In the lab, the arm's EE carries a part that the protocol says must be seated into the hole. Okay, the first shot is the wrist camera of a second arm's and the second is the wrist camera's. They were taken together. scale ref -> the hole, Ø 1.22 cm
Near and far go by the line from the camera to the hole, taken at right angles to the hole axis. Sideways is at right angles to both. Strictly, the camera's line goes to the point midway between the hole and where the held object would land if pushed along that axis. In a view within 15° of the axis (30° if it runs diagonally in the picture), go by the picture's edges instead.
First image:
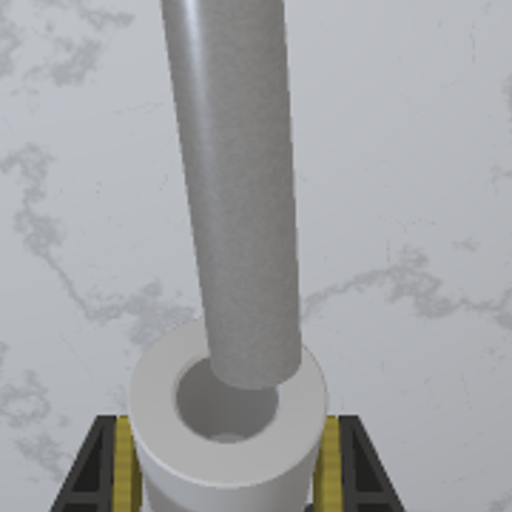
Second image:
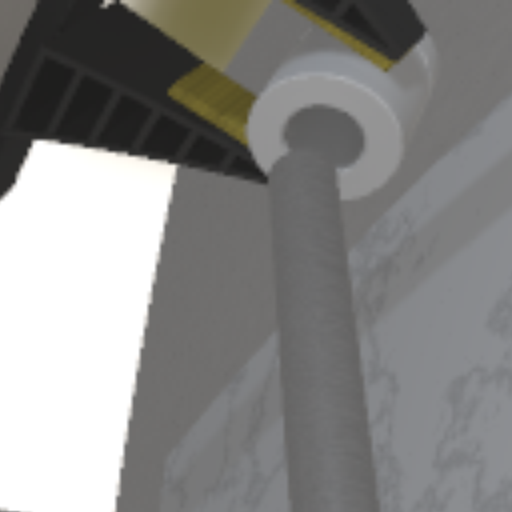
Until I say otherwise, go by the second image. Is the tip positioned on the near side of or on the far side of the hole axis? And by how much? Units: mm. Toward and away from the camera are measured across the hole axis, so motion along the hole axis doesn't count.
far side, 3.2 mm
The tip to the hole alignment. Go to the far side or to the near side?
near side
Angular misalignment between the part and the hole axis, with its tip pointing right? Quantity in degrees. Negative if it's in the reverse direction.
-18
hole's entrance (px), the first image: (227, 393)
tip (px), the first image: (255, 359)
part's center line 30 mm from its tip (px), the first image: (232, 103)
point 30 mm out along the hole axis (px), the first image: (227, 217)
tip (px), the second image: (302, 176)
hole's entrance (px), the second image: (323, 140)
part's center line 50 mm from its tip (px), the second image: (324, 408)
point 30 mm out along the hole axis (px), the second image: (268, 243)
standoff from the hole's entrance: 7.0 mm
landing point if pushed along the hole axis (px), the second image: (314, 155)
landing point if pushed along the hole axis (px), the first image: (254, 391)
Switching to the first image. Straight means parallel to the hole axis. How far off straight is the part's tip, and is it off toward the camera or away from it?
17°, toward the camera
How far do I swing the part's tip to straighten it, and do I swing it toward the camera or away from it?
17°, away from the camera
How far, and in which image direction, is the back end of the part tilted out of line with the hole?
6° to the left
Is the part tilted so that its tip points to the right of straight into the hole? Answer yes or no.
yes
